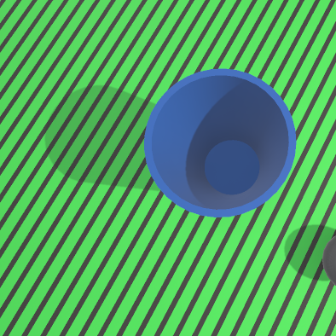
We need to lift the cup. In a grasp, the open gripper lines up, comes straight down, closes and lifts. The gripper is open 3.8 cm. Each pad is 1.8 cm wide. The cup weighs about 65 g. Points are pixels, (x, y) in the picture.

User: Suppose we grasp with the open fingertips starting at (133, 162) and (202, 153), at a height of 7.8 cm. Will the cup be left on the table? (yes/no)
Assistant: no
